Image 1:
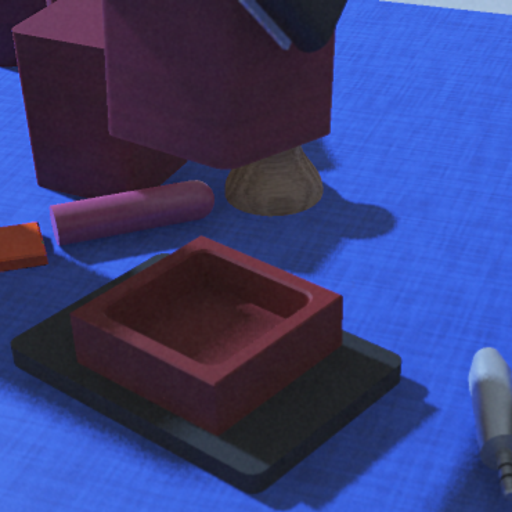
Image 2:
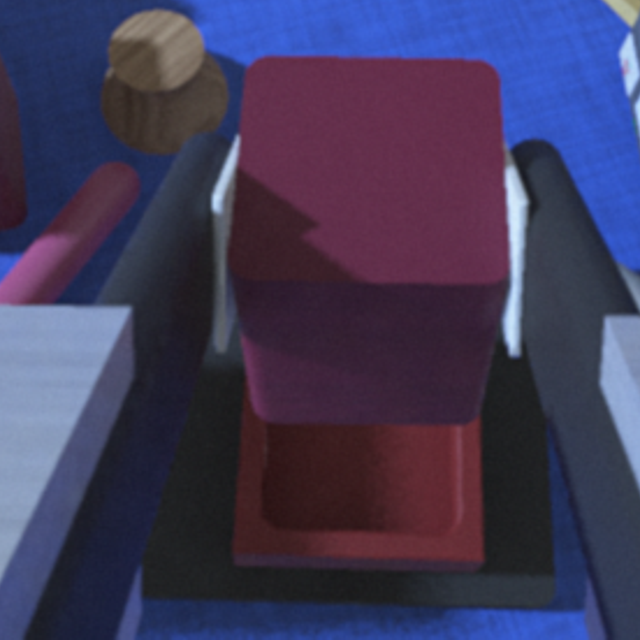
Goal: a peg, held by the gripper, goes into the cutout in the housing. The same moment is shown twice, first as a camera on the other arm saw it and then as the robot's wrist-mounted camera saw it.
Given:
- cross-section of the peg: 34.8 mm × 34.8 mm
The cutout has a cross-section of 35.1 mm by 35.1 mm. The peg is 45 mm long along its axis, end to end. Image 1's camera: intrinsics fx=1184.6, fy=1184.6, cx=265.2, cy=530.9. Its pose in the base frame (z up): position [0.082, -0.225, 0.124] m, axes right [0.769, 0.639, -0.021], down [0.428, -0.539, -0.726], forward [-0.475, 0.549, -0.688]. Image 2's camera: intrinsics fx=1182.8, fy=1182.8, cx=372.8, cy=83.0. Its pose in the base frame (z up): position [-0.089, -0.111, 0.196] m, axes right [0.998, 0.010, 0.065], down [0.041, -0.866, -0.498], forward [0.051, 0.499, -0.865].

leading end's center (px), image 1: (220, 132)
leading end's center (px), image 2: (368, 318)
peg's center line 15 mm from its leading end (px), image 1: (220, 57)
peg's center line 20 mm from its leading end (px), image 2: (369, 257)
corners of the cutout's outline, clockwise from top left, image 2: (271, 332), (455, 339), (459, 533), (259, 527)
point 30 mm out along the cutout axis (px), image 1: (199, 180)
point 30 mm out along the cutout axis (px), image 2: (372, 384)
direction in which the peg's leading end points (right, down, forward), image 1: [-0.02, 0.81, 0.58]
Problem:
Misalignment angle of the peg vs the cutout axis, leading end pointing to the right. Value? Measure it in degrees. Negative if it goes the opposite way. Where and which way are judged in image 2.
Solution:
+3
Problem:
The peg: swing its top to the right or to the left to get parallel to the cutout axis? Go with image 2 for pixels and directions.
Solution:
right
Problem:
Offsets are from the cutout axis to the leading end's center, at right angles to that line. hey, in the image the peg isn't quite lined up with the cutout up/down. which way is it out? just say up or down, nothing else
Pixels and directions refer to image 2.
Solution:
up
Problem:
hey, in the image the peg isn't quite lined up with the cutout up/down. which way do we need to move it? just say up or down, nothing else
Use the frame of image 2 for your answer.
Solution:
down
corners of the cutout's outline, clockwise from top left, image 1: (97, 310), (202, 247), (316, 296), (212, 367)
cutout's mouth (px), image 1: (207, 303)
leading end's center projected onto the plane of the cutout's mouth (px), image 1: (227, 285)
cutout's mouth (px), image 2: (362, 429)
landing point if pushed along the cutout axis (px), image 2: (356, 383)
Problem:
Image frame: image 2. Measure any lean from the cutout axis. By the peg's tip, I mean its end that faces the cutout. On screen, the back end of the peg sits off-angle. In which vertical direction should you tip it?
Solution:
Down
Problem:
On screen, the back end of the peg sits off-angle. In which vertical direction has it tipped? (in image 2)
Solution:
Up
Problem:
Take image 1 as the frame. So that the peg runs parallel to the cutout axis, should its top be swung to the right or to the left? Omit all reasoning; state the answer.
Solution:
left
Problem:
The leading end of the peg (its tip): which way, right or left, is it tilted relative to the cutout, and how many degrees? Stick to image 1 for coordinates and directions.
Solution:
Left, 3°
